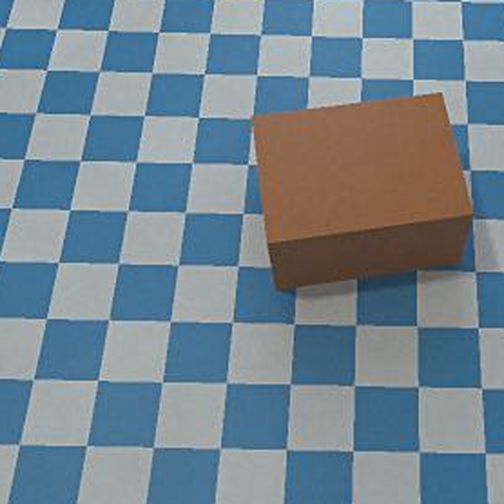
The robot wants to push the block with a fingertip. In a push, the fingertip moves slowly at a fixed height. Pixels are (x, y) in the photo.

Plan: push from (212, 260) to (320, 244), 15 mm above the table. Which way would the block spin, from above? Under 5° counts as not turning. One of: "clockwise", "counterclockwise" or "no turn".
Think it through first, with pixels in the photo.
In the photo, it goes mostly right.
The center of mass is at (358, 191). Projected to the push's height, it's at (358, 199).
The push's line passes below the center of mass.
Pushing right, below the center of mass, turns it counterclockwise.
Answer: counterclockwise
